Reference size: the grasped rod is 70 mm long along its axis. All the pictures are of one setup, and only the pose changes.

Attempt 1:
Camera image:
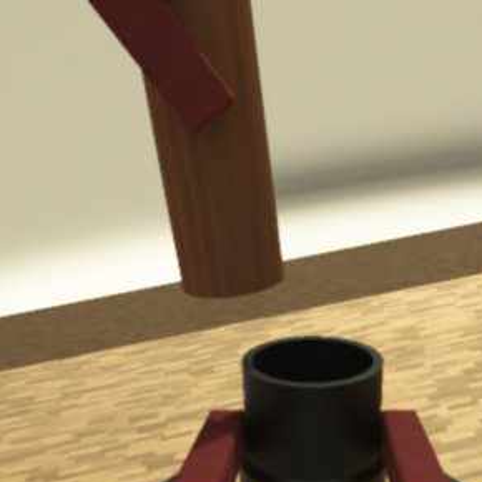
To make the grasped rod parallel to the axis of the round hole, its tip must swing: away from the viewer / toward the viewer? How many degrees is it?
Toward, 1°
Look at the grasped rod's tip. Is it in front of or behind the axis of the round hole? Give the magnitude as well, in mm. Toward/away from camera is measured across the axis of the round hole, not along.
Behind, 8.6 mm
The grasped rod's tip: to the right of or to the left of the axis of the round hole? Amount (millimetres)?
Left, 14.3 mm
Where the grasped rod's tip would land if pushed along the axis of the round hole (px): [236, 345]
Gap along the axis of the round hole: 12.6 mm

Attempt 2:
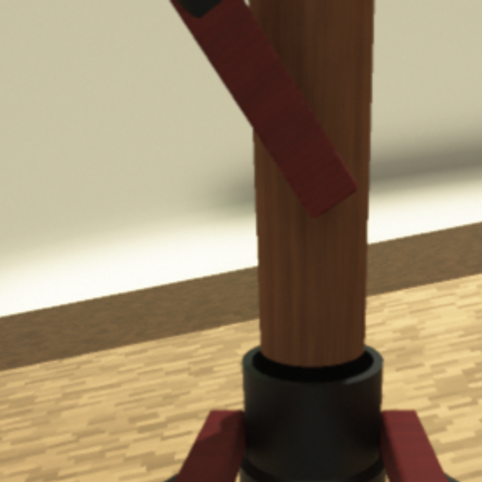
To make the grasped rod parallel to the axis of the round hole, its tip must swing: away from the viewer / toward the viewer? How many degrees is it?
0°
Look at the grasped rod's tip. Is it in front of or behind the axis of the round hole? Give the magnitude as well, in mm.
0.0 mm
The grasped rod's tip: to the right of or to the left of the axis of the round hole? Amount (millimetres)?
0.0 mm
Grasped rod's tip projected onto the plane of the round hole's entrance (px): [312, 359]
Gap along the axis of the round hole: 2.4 mm

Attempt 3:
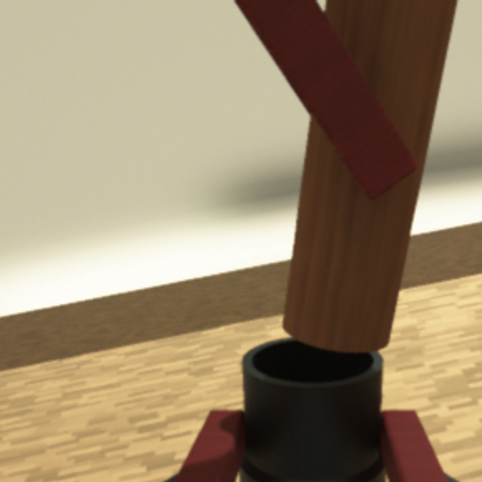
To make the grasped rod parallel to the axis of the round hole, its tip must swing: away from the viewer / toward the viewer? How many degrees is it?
0°
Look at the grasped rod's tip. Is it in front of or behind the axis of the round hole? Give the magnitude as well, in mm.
In front, 3.5 mm
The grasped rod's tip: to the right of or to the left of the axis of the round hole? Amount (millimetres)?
Right, 4.2 mm
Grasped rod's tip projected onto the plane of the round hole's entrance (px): [335, 366]
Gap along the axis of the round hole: 6.4 mm

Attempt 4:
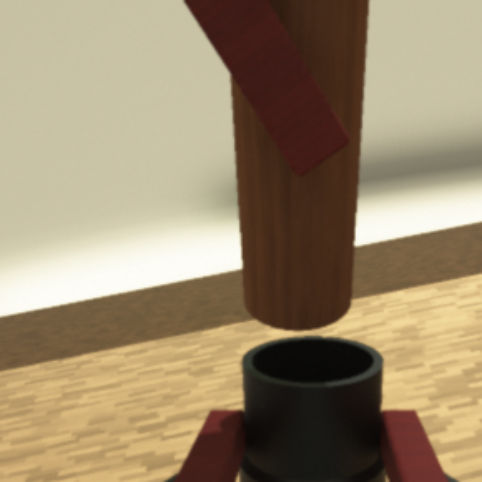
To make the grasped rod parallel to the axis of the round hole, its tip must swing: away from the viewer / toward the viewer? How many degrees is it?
Toward, 19°
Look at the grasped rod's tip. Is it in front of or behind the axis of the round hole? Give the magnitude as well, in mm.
In front, 0.1 mm
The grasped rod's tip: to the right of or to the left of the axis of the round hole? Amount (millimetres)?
Left, 2.6 mm
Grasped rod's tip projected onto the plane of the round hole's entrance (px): [298, 359]
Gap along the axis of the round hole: 11.7 mm

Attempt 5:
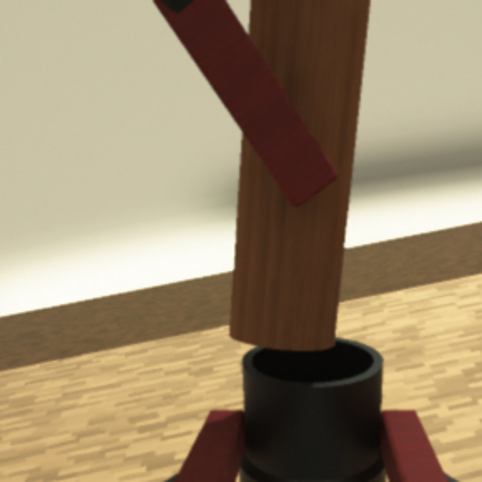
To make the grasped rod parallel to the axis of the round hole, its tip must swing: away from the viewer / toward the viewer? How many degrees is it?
Away, 9°
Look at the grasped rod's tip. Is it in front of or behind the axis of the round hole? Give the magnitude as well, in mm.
In front, 0.8 mm
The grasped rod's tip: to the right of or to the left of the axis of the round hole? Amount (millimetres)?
Left, 5.6 mm
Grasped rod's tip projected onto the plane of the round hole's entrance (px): [282, 361]
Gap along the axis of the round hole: 4.3 mm

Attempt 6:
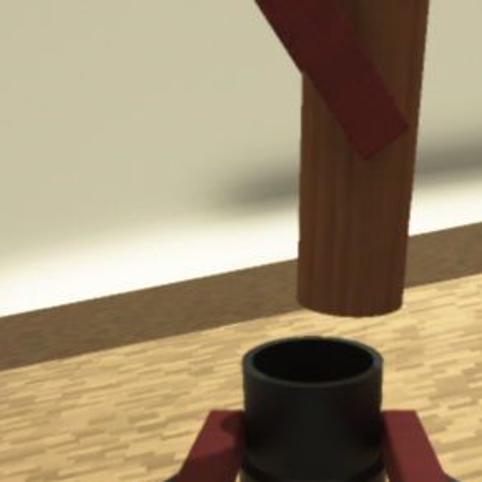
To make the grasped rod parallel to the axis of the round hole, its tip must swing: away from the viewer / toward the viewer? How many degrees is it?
Toward, 1°
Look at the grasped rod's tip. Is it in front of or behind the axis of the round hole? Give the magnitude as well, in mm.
Behind, 2.0 mm
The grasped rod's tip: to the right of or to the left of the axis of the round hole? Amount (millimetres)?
Right, 6.7 mm
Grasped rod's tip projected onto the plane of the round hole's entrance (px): [348, 355]
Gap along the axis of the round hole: 10.6 mm

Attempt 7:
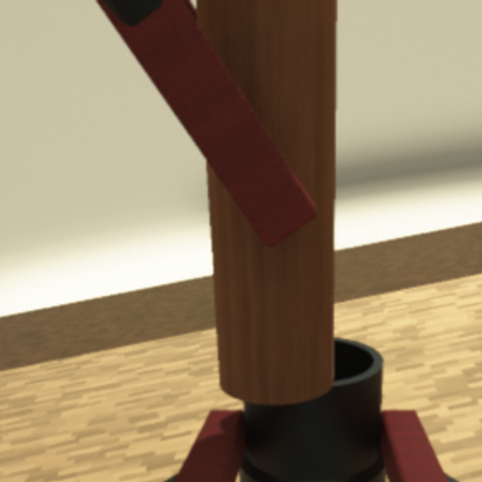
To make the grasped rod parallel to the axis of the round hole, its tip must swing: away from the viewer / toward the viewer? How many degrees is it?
0°
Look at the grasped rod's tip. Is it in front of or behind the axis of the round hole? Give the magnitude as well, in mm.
In front, 12.8 mm
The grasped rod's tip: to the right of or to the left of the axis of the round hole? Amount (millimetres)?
Left, 6.4 mm
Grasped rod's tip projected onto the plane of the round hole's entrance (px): [276, 386]
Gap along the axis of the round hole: 1.0 mm

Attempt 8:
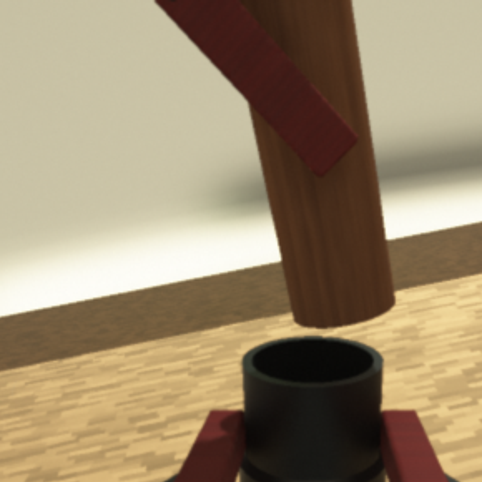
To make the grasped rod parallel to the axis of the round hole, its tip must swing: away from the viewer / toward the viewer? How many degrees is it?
Toward, 1°
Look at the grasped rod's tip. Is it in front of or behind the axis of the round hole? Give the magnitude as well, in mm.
Behind, 4.1 mm
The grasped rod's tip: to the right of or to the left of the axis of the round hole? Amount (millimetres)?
Right, 5.8 mm
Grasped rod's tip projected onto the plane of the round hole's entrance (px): [343, 351]
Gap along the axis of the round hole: 8.4 mm
